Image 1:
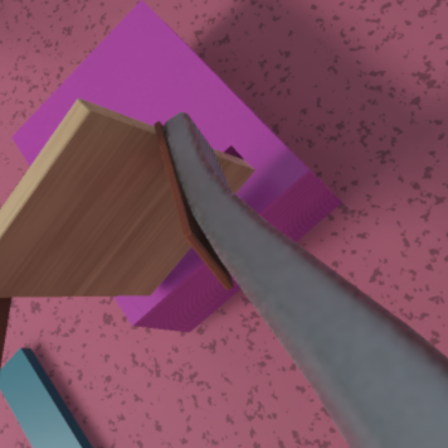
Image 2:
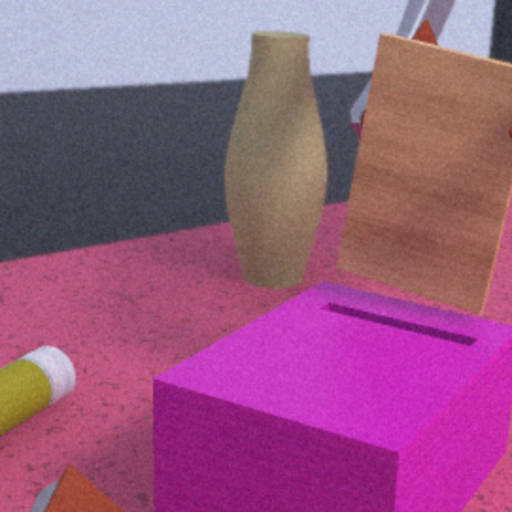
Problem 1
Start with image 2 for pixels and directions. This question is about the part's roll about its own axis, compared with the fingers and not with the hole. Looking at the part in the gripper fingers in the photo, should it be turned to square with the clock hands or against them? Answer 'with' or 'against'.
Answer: with
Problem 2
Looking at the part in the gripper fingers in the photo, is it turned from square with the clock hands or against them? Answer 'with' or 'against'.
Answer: against
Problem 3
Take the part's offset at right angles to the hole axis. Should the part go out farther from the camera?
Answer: No
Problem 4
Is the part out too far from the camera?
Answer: Yes
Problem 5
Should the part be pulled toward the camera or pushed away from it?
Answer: pulled
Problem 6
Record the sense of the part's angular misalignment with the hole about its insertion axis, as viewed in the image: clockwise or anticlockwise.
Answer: anticlockwise
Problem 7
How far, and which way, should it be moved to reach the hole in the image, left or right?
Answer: 2.0 mm left
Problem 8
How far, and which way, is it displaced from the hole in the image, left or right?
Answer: 2.0 mm right
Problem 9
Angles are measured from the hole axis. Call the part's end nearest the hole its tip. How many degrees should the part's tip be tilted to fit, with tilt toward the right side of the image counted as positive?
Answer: 7°
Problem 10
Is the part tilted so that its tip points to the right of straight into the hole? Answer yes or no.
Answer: no
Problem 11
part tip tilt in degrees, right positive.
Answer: -7
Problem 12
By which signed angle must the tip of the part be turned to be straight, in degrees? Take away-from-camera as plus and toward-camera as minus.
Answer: -2°
